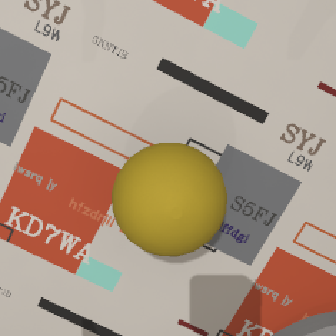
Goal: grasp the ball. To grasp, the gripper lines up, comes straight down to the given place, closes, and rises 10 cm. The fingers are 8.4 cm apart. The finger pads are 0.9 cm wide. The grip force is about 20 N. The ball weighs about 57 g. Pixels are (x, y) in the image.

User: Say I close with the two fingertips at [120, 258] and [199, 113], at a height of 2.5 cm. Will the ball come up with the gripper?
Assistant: Yes
